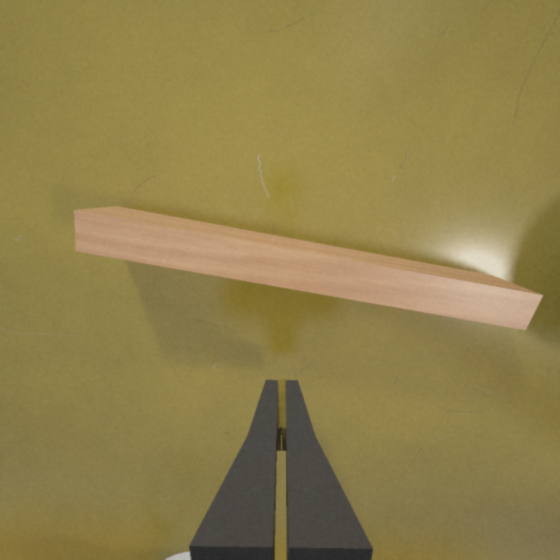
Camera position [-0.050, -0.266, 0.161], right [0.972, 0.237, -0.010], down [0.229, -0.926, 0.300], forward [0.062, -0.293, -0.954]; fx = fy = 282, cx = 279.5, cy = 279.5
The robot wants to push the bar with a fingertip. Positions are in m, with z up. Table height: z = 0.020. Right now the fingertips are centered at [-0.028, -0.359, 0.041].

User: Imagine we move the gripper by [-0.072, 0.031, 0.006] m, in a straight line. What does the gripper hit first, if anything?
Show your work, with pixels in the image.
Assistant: Path of the gripper's tip: [281, 389] to [138, 307]
Height above the table: 0.021 m to 0.027 m
Nothing is in the way.
Answer: Nothing
